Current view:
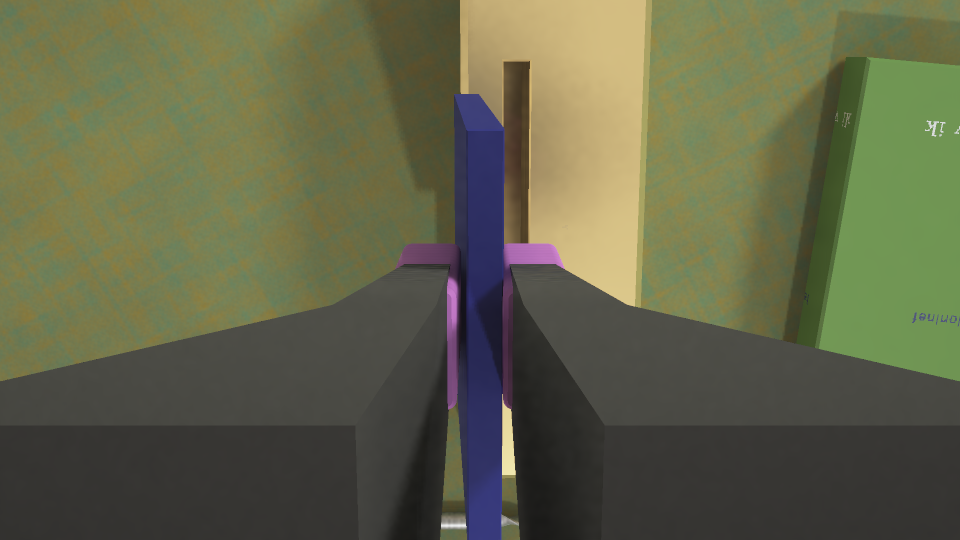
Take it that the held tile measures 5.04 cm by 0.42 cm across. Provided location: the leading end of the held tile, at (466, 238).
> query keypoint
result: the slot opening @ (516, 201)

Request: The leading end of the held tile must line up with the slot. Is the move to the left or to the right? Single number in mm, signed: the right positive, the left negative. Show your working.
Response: Leading end at (466, 238), slot at (516, 201)
Gap along the axis ≈ 9.9 mm
Pushed straight in, it lands at (466, 228)
Its miss has a component of 49.4 px to the left
Scale that way ≈ 5.34 px/mm
Offset = 49.4 / 5.34 = 9.3 mm
Answer: +9.3

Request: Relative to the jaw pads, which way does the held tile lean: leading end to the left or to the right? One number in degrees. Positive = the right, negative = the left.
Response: -3

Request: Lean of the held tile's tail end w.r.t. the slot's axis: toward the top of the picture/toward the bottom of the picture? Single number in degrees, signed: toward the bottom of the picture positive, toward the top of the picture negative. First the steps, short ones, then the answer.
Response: Leading end at (466, 238)
50 mm back along its center line: (481, 326)
If it were straight, that would be at (468, 317)
The difference has a component of 9.0 px toward the bottom of the picture
At about 7.72 px/mm, that's 9.0 / 7.72 = 1.2 mm
Its tail end leans asin(1.2 / 50) = 1° that way, so its leading end points toward the top of the picture
Answer: +1

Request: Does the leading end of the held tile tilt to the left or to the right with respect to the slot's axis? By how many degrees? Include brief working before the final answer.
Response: Leading end at (466, 238)
50 mm back along its center line: (481, 326)
If it were straight, that would be at (468, 317)
The difference has a component of 12.6 px to the right
At about 8.03 px/mm, that's 12.6 / 8.03 = 1.6 mm
Its tail end leans asin(1.6 / 50) = 2° that way, so its leading end points to the left
Answer: 2 deg left

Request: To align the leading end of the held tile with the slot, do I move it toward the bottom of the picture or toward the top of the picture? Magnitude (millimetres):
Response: 5.1 mm up

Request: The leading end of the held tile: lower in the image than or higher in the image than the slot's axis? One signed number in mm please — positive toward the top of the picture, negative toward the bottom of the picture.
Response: -5.1

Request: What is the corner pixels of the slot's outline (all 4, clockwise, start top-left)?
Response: (503, 61), (529, 61), (527, 331), (503, 332)

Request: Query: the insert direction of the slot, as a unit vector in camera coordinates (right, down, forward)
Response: [-0.02, -0.23, 0.97]

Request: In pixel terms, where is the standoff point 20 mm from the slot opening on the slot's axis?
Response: (522, 220)

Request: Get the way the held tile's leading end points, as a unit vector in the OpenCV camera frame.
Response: [-0.05, -0.25, 0.97]

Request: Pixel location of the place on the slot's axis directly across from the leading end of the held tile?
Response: (519, 210)
